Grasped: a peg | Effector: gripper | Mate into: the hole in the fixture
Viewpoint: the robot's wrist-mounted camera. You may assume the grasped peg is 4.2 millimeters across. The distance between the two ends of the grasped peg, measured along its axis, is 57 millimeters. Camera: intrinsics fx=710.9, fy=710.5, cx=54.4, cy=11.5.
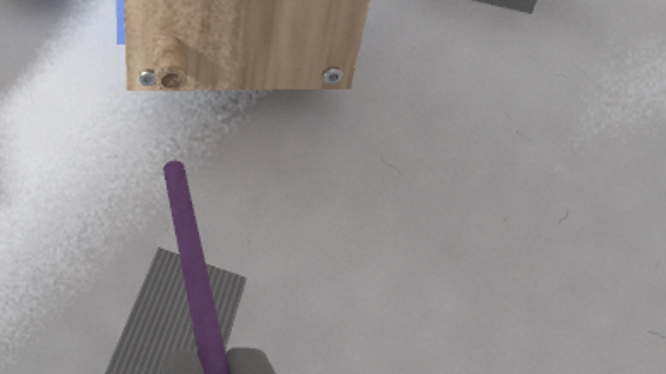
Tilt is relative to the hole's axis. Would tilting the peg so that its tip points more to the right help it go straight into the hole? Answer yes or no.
yes
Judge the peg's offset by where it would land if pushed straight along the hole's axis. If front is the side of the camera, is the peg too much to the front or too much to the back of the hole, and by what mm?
Too much to the front, 3 mm.
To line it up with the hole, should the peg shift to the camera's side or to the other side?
the other side
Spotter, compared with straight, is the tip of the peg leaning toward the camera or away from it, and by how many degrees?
Away from the camera, 2°
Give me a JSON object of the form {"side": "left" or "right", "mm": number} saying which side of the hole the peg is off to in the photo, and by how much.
{"side": "left", "mm": 1}
